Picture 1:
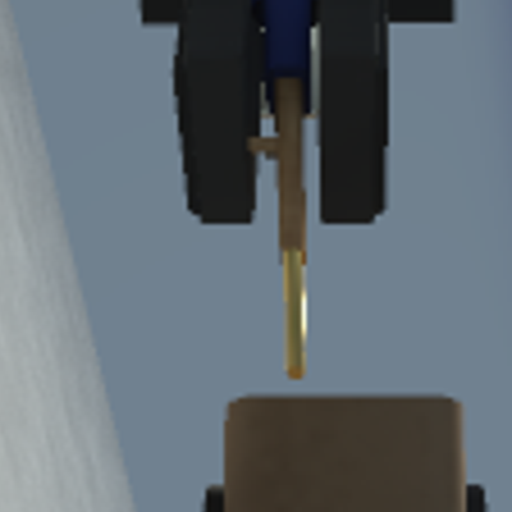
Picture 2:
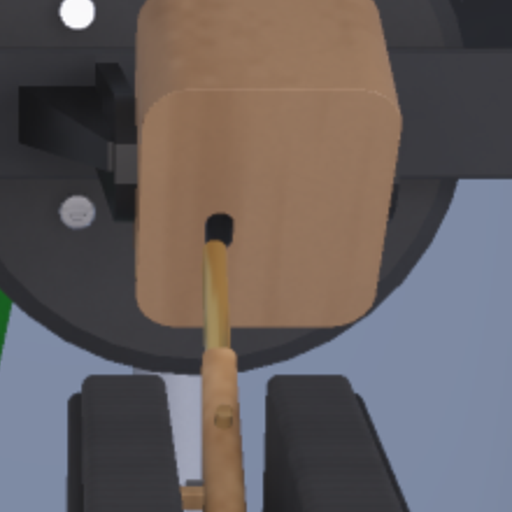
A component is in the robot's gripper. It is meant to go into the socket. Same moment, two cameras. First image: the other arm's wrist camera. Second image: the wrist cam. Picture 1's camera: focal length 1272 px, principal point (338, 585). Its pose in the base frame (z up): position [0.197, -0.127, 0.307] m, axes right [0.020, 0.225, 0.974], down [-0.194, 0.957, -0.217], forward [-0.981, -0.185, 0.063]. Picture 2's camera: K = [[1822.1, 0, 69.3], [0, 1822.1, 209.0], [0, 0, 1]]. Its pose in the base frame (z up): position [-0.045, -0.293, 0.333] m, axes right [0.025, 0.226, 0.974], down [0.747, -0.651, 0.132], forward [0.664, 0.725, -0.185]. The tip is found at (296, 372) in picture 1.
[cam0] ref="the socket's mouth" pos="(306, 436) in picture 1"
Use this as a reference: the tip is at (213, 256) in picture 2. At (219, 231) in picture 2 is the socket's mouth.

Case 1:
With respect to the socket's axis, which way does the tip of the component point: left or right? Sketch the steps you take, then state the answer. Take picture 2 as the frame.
Tip at (213, 256)
20 mm back along its center line: (220, 430)
If it were straight, that would be at (228, 426)
The difference has a component of 8.3 px left
At about 12.49 px/mm, that's 8.3 / 12.49 = 0.7 mm
Its rear end leans asin(0.7 / 20) = 2° that way, so its tip points right
=> right
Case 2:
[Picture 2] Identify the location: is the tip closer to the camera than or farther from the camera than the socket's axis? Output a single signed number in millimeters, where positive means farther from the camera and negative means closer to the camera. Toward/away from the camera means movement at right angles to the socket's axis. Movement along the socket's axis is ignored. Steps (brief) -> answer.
Picture 2: tip at (213, 256), socket at (219, 231)
Picture 1: tip at (296, 372), socket at (306, 436)
Let g be the gap along the axis, d the offset away from picture 2's camera, and s the offset to the right in picture 2
s ≈ -0.7 mm
In picture 2 it looks 2.1 mm out along the axis: 0.68 g + 0.74 d = 2.1
In picture 1 it looks 6.9 mm out along the axis: 0.95 g + 0.31 d - 0.03 s = 6.9
Solving: g = 9.0 mm, d = -5.5 mm
=> -5.5
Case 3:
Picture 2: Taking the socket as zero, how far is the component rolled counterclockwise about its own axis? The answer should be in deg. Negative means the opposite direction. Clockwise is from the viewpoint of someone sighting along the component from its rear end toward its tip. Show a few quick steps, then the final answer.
Across its tip, its midline runs from (202, 256) to (225, 256)
Matched to the socket, that would run from (202, 256) to (225, 256)
So it's rolled about 0°
=> 0
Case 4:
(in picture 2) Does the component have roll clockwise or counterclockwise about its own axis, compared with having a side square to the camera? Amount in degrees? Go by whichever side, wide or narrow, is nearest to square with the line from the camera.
5 degrees clockwise
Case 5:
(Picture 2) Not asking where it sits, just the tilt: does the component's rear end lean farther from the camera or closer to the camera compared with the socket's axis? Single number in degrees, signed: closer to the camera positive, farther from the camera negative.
-1
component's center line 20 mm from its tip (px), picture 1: (291, 201)
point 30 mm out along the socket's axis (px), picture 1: (307, 170)
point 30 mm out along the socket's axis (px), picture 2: (241, 478)
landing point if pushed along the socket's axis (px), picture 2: (208, 190)
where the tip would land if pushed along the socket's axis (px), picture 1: (295, 451)
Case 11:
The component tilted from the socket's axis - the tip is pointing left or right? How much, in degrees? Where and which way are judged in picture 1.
2 degrees right
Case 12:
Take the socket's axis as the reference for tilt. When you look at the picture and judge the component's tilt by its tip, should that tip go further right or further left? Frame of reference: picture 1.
The tip should go further left.
